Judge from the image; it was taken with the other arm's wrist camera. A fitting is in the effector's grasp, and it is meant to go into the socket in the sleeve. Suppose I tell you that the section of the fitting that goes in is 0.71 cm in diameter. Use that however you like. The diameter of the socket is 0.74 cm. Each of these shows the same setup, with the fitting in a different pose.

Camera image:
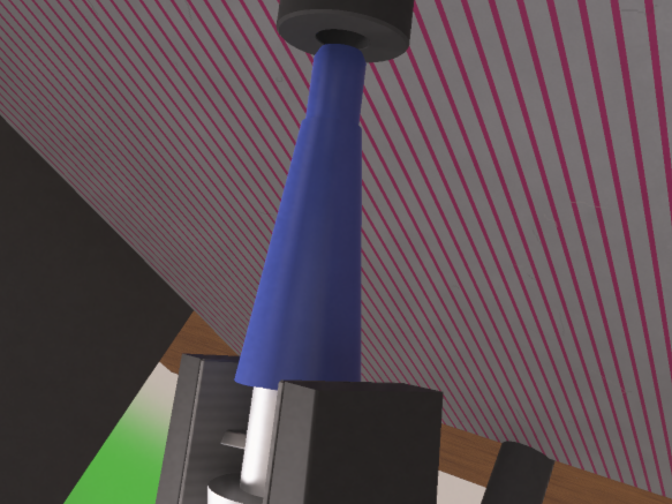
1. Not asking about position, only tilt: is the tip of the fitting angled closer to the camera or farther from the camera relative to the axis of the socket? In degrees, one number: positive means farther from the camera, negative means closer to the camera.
0

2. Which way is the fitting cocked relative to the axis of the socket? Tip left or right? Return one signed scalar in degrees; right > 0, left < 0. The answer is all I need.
0

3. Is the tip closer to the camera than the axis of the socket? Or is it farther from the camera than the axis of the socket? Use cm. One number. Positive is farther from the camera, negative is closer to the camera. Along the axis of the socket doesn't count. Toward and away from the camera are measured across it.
0.00

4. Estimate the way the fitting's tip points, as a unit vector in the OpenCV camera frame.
[0.10, -0.97, 0.21]

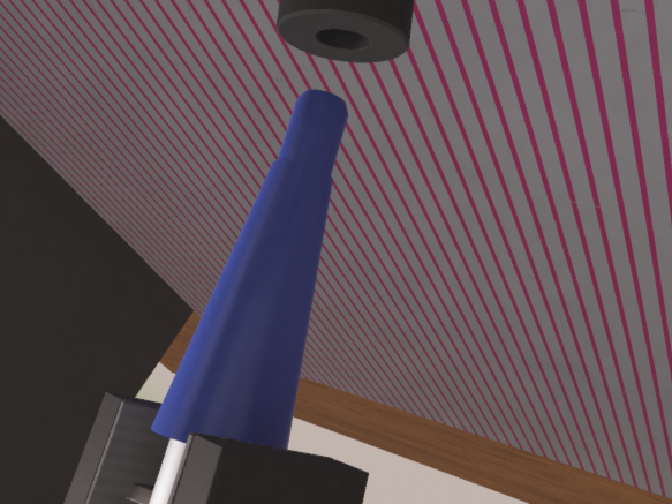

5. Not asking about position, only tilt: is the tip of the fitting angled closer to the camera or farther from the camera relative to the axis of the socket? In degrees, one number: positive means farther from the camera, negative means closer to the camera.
5

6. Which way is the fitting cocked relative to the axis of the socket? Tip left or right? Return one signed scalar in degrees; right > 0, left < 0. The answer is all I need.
9

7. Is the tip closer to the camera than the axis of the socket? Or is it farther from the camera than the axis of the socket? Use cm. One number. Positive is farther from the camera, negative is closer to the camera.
-0.08

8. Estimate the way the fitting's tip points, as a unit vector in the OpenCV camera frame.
[0.23, -0.92, 0.32]
